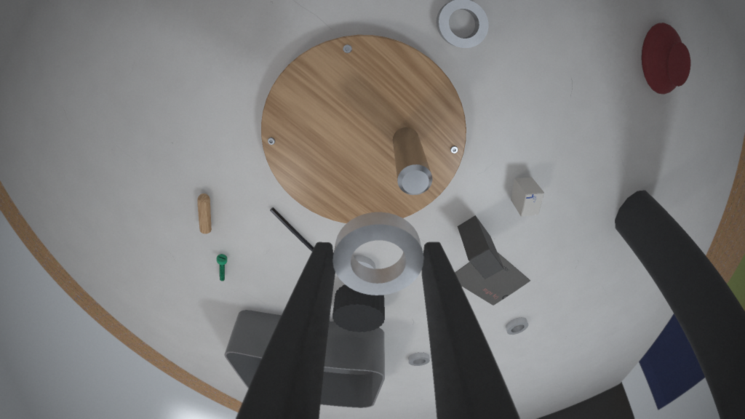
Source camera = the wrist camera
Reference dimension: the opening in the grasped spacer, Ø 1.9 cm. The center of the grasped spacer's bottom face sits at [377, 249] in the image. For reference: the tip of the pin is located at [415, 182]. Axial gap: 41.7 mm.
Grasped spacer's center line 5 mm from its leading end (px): [378, 257]
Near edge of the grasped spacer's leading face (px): [371, 212]
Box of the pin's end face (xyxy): [402, 170, 428, 193]
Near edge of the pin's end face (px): [414, 170]
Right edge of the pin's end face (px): [428, 181]
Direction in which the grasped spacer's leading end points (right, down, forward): [-0.02, -0.48, 0.88]
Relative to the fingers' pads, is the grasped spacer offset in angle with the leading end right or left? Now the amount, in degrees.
1.5° left
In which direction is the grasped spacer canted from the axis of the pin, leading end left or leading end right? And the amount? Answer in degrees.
2.4° left
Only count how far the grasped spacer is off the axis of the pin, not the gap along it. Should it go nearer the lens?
Yes
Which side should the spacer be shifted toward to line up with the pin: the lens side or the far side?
the lens side
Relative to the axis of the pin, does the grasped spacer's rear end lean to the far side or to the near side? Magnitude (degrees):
6.9° to the near side
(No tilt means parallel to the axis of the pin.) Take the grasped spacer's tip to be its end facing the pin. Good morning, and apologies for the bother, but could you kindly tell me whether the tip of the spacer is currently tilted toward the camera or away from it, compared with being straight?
Away
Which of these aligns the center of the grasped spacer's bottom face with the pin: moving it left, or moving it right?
Right
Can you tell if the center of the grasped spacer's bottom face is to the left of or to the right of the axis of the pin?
Left
